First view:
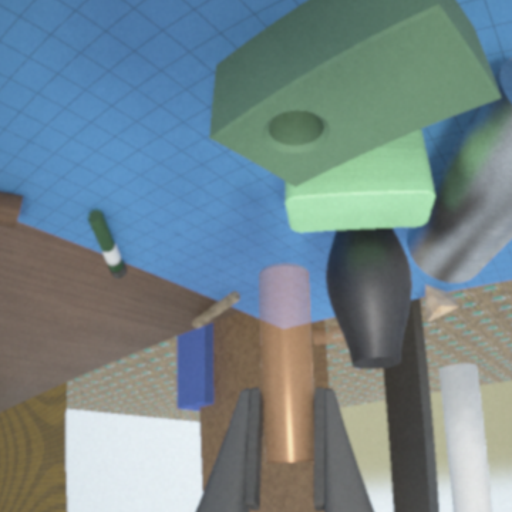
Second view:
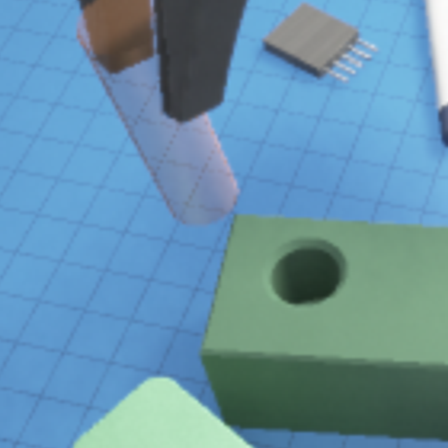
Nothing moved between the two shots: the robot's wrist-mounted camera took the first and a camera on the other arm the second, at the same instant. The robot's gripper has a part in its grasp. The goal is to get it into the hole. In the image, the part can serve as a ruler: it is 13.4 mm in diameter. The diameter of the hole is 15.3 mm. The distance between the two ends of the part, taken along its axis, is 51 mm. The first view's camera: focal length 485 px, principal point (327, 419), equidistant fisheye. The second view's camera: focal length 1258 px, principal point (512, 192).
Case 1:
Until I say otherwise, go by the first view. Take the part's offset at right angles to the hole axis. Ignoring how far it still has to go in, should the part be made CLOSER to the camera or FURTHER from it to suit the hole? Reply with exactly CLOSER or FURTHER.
CLOSER
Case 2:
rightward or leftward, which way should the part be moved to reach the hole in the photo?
rightward
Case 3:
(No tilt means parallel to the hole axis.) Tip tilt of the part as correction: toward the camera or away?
As correction, the tip should be tilted 6° away from the camera.
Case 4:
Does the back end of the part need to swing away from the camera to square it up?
No
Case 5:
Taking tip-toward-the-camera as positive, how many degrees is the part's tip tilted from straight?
6 degrees
